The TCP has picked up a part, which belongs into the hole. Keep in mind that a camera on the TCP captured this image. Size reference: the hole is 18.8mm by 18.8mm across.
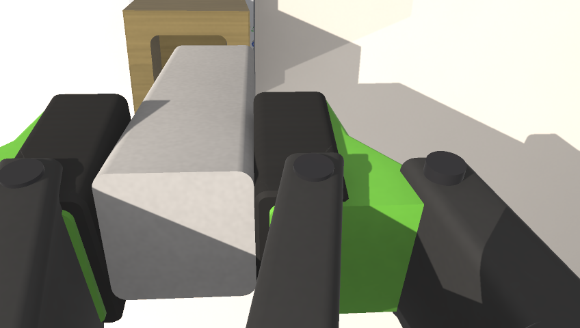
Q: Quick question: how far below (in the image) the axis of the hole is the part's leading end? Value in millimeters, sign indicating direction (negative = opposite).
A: -0.4

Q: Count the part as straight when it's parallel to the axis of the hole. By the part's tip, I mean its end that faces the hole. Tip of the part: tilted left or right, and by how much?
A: Right by 4.1°

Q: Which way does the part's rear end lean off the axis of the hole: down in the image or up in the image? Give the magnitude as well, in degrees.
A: Down, 0.8°

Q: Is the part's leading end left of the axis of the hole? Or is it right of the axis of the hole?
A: Right

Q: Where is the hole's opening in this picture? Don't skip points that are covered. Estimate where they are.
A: (190, 72)

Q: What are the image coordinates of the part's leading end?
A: (216, 84)

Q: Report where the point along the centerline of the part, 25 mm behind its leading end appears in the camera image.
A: (206, 123)

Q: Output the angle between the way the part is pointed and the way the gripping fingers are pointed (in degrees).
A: 11.5°

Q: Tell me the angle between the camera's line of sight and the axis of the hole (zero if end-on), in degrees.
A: 15.2°

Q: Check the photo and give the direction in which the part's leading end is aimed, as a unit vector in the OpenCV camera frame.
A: [-0.06, -0.44, 0.89]

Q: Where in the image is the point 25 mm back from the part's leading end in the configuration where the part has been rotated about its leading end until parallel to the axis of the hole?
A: (216, 121)

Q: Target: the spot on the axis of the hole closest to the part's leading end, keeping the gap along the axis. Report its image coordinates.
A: (188, 86)

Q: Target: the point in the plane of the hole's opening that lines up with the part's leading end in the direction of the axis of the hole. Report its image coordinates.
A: (215, 70)
